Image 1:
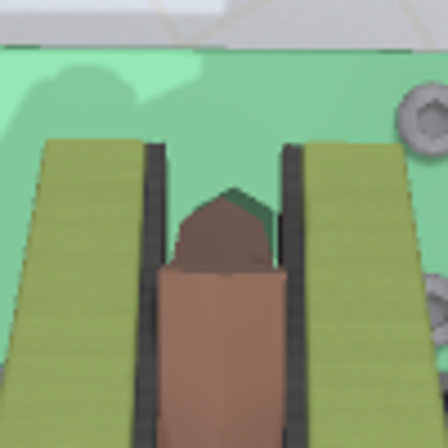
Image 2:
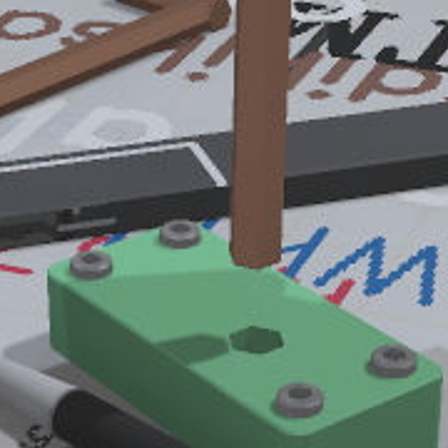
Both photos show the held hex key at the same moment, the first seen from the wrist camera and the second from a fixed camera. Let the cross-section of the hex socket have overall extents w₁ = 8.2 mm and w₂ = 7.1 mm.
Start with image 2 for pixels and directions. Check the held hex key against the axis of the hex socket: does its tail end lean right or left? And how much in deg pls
Right, 1°
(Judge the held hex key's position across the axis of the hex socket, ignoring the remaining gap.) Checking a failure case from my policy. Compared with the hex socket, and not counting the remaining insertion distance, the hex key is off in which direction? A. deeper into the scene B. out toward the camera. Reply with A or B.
A
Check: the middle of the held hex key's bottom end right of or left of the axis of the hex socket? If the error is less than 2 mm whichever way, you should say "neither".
neither
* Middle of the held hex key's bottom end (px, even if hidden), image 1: [221, 242]
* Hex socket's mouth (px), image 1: [233, 234]
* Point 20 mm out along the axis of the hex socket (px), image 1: [233, 258]
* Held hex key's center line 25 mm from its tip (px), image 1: [221, 268]
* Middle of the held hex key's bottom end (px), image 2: [254, 259]
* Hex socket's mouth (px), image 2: [256, 340]
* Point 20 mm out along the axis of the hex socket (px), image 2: [257, 208]
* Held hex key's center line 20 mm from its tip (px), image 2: [259, 120]
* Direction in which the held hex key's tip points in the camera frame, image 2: [0.00, 0.87, 0.49]
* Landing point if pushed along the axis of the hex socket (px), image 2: [254, 336]
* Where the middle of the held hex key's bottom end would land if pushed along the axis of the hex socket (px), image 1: [221, 229]
